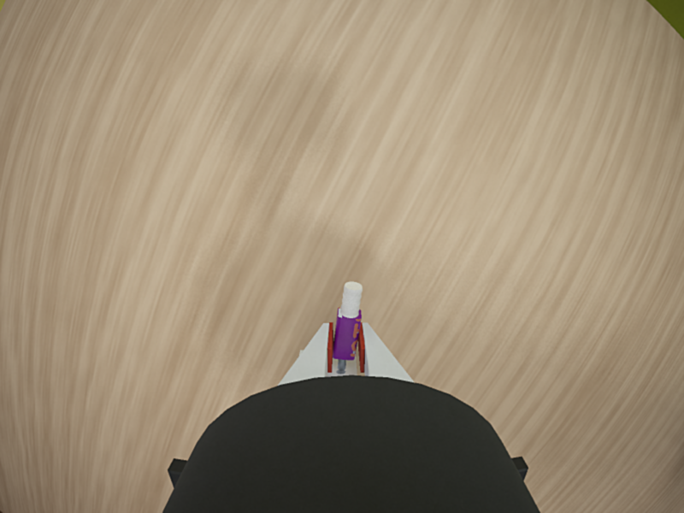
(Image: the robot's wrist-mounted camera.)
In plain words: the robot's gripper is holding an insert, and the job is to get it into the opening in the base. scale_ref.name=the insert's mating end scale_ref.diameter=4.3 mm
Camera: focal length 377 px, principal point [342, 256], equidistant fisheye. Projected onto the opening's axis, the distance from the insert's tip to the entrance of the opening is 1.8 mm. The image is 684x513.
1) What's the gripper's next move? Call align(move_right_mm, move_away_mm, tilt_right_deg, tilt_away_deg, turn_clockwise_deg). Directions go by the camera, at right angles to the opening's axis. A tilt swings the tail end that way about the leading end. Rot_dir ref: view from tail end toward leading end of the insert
align(-0.3, -0.7, -6, 11, 0)
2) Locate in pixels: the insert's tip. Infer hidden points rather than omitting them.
[341, 368]
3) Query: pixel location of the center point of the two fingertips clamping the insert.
[345, 333]
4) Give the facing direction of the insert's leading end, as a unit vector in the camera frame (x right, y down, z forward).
[-0.11, 0.91, 0.40]
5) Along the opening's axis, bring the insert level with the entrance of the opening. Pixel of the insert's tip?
[341, 371]
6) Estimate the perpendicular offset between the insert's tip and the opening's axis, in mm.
0.8 mm
